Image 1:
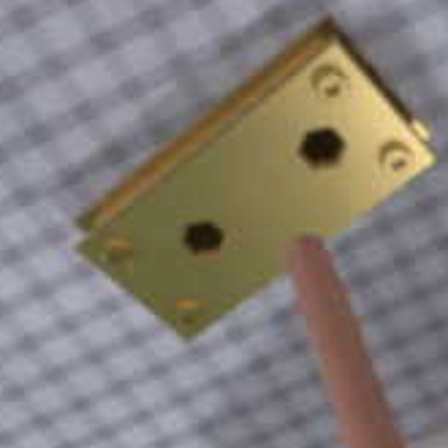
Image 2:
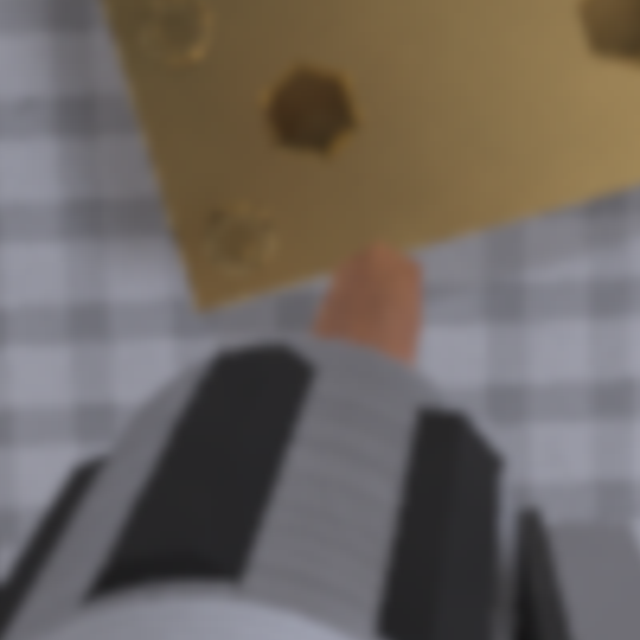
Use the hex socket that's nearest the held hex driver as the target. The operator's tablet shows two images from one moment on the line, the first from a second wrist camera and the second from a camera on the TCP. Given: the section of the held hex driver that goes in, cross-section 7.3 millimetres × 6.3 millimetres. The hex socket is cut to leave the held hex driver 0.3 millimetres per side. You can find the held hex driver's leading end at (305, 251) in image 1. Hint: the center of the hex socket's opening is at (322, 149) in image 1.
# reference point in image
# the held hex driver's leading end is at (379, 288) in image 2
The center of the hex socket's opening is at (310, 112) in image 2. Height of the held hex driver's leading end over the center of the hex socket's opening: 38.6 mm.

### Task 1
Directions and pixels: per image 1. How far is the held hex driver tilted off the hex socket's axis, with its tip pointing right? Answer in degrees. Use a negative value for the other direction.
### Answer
-5

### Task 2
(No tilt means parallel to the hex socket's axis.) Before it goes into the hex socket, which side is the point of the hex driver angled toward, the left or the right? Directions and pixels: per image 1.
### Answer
It's angled toward the left.

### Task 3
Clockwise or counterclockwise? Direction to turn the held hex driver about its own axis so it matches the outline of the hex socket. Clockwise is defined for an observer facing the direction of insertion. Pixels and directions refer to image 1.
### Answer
Counterclockwise

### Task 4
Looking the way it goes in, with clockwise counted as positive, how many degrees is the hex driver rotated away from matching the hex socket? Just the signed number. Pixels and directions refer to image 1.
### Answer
+14

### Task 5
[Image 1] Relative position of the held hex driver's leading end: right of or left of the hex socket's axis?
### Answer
Left

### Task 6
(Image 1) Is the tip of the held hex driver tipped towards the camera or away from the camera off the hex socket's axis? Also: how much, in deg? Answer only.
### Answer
1° away

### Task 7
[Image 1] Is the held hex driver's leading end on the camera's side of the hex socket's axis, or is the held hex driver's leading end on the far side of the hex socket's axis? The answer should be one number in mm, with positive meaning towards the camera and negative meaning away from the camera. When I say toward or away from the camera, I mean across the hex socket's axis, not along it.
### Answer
7

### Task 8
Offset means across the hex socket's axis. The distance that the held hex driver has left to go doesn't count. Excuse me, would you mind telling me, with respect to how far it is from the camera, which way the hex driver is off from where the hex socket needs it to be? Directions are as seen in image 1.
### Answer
Too near the camera
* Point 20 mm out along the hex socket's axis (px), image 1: (337, 212)
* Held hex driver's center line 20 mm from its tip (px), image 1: (332, 326)
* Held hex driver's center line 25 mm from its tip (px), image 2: (358, 360)
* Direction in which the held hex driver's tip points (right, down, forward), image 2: [0.10, -0.22, 0.97]
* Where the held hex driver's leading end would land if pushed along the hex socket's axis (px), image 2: (366, 204)
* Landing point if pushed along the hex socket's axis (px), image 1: (279, 122)

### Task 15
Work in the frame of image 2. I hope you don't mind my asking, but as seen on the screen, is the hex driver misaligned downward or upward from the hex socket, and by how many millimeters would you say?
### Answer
Downward, 8 mm
